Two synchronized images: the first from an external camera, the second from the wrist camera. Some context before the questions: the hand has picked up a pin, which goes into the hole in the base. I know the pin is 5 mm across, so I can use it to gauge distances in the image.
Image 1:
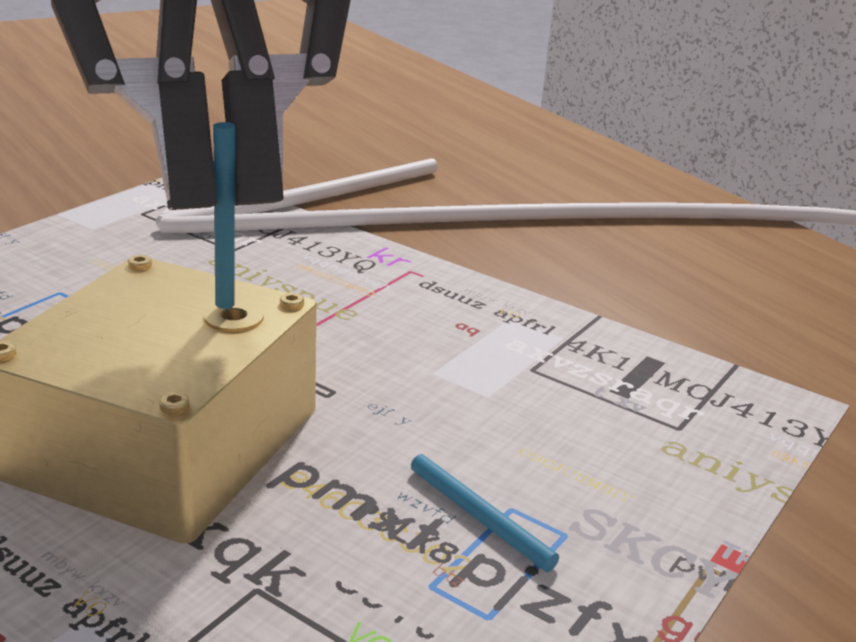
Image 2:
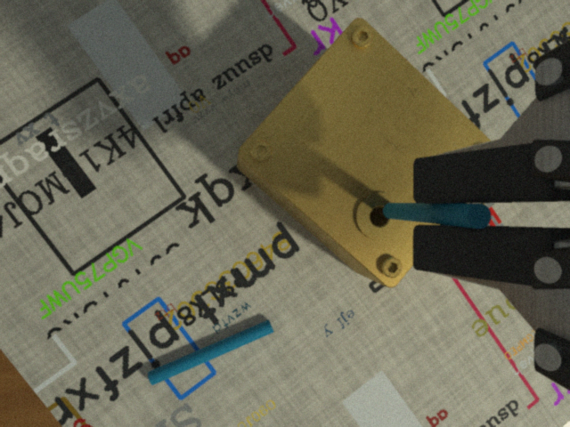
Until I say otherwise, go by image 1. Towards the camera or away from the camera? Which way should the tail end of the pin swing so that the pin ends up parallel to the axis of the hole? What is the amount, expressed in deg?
1 degree towards

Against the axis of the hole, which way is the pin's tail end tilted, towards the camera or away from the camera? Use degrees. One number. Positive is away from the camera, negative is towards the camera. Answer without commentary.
1

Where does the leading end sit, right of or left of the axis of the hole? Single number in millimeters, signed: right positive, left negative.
-2

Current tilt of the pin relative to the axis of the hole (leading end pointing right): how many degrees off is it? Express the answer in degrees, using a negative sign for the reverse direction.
-2

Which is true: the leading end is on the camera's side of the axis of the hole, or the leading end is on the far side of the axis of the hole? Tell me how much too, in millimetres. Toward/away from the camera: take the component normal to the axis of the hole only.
3 mm to the far side

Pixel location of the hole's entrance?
(234, 314)

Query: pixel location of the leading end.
(224, 304)

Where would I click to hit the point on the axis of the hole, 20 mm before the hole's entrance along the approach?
(231, 241)

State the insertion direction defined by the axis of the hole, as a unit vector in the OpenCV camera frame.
[-0.06, 0.87, 0.48]

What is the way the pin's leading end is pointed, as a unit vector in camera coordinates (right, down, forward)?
[-0.09, 0.88, 0.46]

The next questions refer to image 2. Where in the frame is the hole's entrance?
(379, 216)

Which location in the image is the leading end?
(390, 210)

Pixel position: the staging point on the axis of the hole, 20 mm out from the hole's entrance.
(406, 216)

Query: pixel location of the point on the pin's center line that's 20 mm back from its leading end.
(420, 212)

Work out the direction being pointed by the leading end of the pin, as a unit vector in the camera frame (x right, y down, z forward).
[-0.14, -0.03, 0.99]

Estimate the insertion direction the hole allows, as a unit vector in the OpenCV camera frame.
[-0.13, 0.00, 0.99]

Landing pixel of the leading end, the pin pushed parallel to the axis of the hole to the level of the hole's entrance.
(389, 210)

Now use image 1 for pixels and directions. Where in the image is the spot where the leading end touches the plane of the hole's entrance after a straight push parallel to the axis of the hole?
(225, 309)
